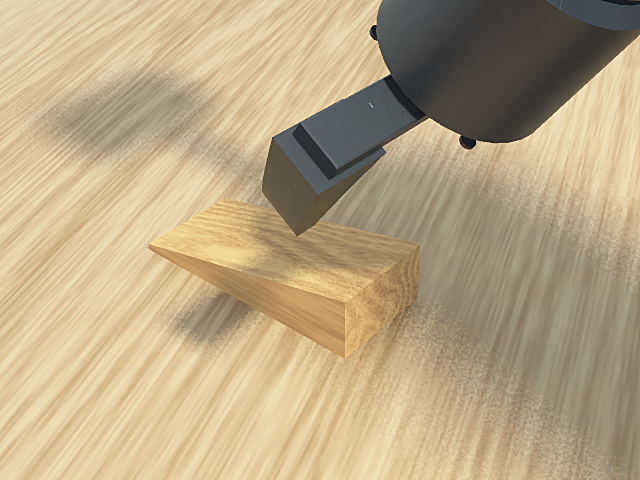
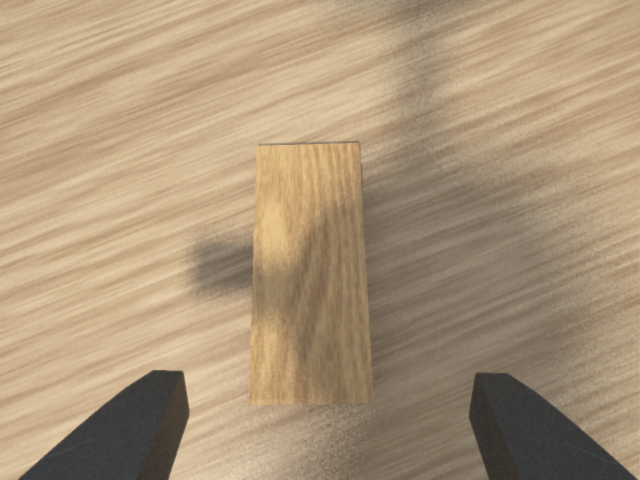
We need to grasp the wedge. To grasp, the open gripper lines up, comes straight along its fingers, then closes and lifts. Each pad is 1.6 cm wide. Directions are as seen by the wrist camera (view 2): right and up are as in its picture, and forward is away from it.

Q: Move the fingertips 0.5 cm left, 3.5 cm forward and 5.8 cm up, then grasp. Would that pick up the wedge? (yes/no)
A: no
